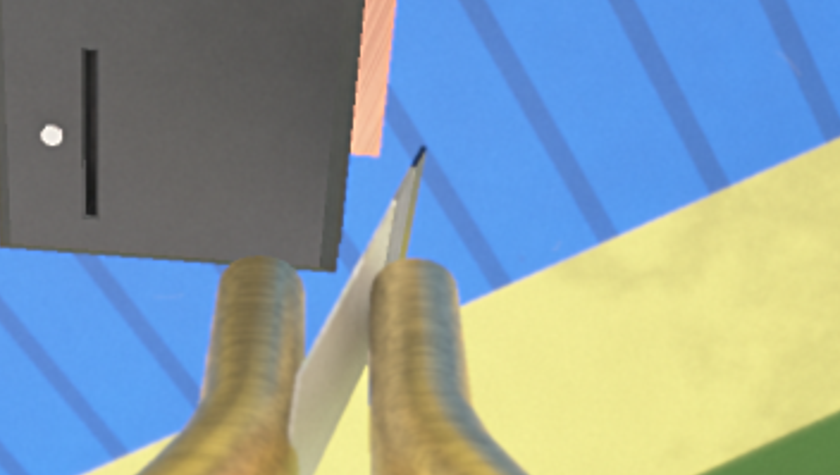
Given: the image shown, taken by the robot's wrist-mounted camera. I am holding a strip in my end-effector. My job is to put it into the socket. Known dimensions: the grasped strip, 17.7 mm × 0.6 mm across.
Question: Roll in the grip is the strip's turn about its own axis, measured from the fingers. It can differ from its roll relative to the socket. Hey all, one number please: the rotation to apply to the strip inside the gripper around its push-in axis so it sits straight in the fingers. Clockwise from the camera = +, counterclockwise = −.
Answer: -7°

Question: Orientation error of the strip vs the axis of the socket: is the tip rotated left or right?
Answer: Right

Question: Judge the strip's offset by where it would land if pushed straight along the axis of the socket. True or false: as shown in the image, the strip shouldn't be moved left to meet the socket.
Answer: False

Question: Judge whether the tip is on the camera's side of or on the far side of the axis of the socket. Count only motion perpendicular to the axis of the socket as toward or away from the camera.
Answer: Far side

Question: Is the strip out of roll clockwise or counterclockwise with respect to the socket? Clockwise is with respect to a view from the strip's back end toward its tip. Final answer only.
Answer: Clockwise

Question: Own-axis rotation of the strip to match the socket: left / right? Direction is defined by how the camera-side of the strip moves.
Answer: Left
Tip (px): [409, 227]
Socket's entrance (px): [90, 136]
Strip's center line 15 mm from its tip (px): [362, 318]
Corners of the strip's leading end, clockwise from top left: [421, 147], [427, 148], [398, 301], [392, 300]
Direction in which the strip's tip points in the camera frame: [0.33, -0.41, 0.85]
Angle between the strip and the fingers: 17°

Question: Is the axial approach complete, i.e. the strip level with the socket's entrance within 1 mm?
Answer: No
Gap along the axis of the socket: 6.2 mm
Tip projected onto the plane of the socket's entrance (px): [406, 192]
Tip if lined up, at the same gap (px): [78, 169]
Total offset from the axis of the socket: 31.0 mm
